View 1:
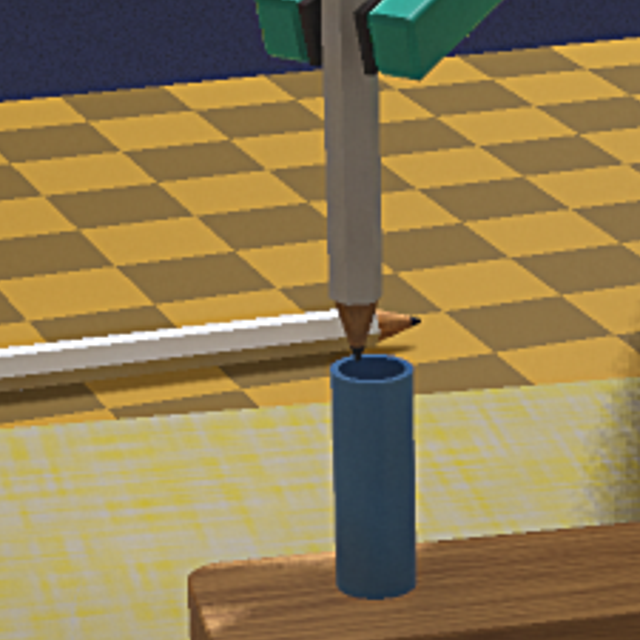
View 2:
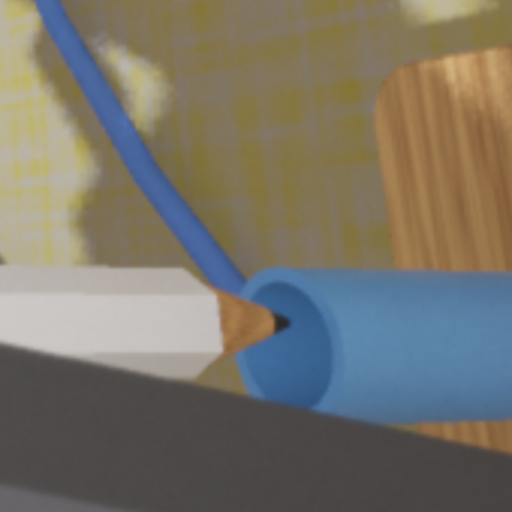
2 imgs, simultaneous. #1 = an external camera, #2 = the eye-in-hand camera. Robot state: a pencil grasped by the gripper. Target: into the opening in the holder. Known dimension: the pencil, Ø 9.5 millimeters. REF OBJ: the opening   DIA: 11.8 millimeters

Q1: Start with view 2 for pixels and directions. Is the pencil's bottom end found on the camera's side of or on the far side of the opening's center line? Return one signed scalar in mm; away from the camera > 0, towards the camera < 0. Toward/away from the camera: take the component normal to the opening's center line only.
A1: -1.8
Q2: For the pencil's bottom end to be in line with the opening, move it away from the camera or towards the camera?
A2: Away
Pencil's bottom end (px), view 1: [357, 360]
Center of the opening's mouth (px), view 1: [371, 368]
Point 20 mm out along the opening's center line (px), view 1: [369, 259]
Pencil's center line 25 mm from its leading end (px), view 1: [354, 222]
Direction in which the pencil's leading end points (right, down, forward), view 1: [-0.03, 0.90, 0.43]
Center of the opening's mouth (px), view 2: [285, 346]
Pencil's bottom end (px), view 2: [287, 322]
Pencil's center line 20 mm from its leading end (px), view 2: [114, 322]
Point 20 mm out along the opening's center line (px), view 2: [114, 347]
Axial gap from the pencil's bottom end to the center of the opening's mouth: 1.1 mm
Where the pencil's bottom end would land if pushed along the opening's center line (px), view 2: [296, 322]
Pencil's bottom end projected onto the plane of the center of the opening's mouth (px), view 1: [357, 366]
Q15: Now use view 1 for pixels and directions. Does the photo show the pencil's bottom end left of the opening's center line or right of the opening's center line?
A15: Left
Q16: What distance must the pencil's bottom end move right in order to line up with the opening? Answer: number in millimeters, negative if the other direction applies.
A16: 2.4
